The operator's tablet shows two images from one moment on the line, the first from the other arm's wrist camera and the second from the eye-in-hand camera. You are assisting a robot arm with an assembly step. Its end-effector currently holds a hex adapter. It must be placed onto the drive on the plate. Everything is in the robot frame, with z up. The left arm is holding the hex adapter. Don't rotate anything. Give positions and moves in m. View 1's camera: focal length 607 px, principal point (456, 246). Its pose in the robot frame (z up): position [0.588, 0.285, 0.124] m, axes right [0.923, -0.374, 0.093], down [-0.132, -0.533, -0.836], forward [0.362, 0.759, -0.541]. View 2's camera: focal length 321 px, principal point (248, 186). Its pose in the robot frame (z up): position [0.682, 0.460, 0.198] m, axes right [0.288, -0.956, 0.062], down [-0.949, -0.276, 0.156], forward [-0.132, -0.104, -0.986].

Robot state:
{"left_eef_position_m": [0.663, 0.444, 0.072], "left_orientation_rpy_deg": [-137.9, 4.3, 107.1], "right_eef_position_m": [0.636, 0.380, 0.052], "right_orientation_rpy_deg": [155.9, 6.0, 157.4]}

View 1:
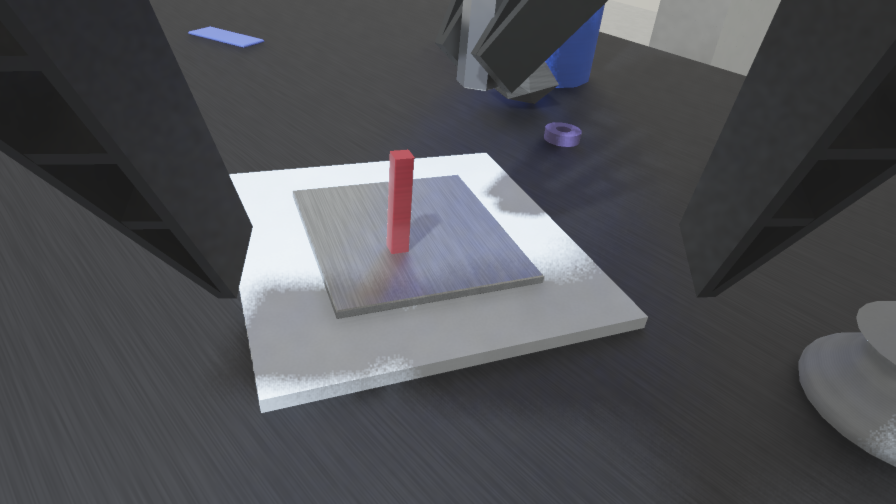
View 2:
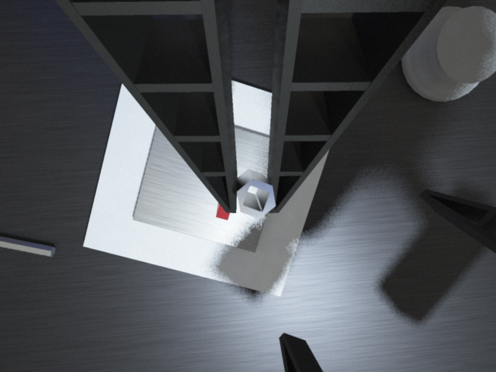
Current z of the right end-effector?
0.052
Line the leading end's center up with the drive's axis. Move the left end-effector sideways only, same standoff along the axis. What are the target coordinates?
[0.642, 0.450, 0.072]
